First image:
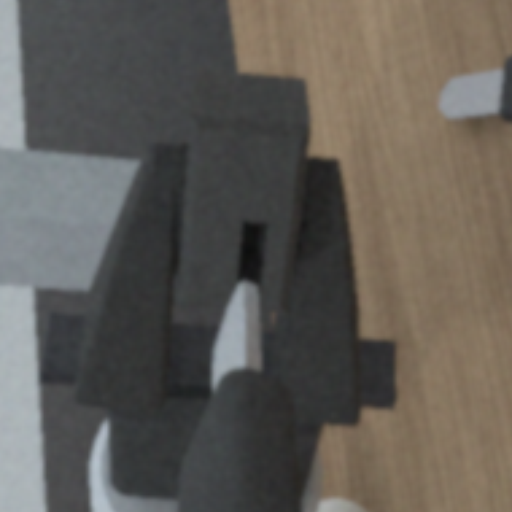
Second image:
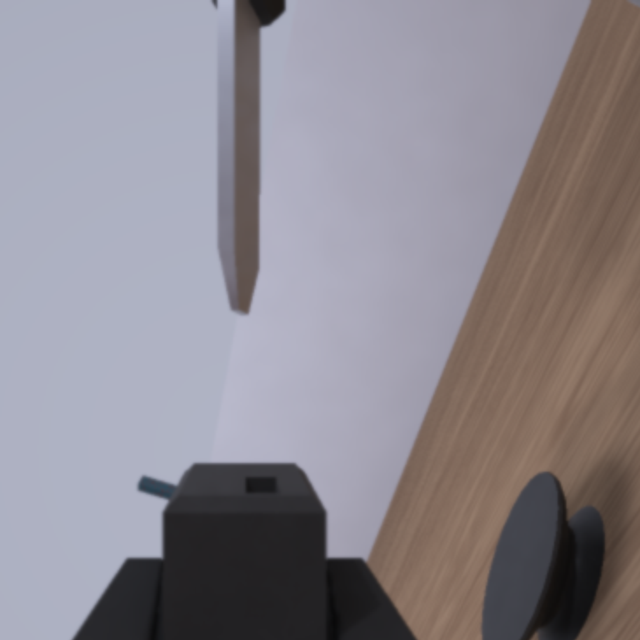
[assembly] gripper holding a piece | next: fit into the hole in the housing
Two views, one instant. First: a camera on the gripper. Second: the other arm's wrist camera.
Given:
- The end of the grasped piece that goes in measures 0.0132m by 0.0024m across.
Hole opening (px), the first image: (251, 260)
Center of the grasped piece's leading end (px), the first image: (235, 300)
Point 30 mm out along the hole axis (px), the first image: (252, 338)
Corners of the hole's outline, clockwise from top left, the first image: (242, 221), (268, 223), (259, 298), (235, 296)
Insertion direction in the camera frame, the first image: [0.00, -0.55, 0.84]
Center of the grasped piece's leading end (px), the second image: (239, 312)
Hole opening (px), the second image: (261, 484)
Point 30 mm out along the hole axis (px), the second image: (262, 275)
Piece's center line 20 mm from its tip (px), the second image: (239, 176)
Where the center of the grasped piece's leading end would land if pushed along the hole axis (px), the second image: (239, 479)
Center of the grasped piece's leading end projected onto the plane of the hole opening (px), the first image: (236, 237)
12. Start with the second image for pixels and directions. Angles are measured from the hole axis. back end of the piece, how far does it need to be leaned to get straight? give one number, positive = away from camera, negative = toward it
-5.2°
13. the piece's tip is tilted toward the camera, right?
yes
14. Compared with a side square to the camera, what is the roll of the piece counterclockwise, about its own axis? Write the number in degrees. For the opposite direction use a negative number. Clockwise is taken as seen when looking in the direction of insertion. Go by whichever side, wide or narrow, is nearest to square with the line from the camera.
-17.3
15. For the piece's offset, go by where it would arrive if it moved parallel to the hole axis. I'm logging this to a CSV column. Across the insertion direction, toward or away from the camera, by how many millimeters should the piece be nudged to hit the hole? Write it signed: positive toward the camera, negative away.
4
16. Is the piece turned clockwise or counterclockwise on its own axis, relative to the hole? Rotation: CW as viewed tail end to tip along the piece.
Clockwise
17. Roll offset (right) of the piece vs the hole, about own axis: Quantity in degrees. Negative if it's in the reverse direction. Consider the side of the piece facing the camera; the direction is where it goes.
-16.9
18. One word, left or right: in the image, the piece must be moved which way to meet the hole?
right
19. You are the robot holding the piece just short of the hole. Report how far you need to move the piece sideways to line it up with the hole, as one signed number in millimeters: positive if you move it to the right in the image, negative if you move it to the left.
+3 mm
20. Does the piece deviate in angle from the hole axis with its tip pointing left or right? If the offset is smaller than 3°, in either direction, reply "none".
none
